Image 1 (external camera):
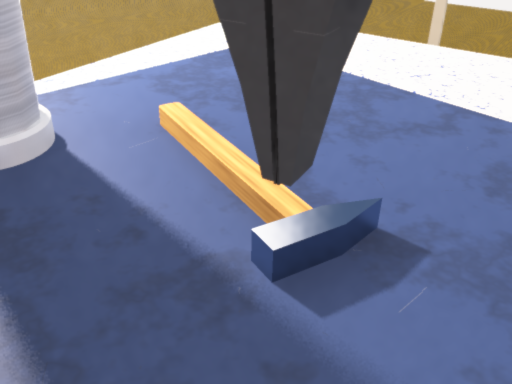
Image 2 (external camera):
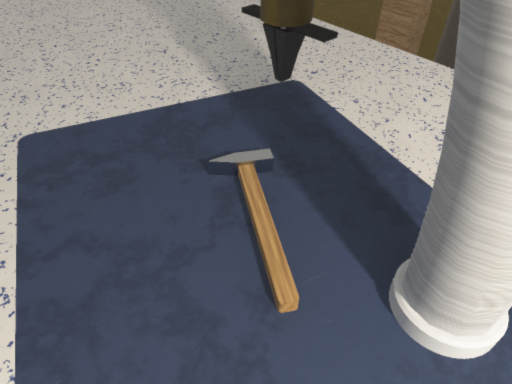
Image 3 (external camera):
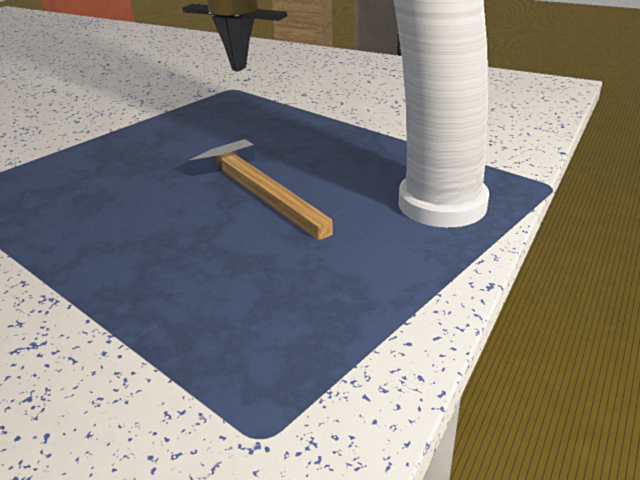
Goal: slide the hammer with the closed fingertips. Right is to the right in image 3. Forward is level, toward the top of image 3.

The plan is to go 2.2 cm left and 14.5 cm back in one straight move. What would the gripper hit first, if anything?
Nothing
